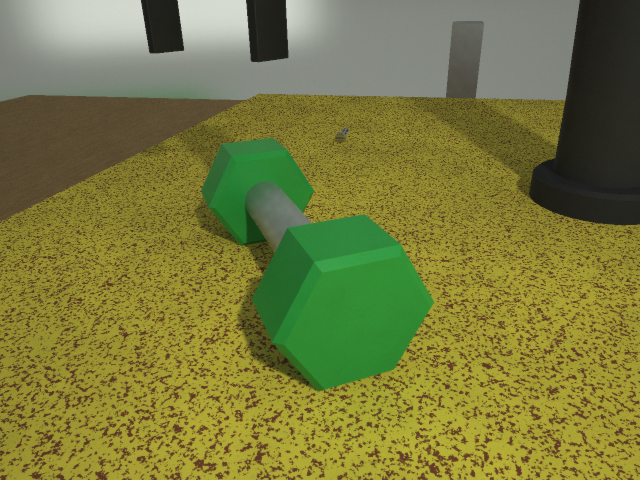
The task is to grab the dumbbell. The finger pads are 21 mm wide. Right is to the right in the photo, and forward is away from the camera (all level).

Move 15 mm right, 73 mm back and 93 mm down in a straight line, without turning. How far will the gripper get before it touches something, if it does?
About 89 mm
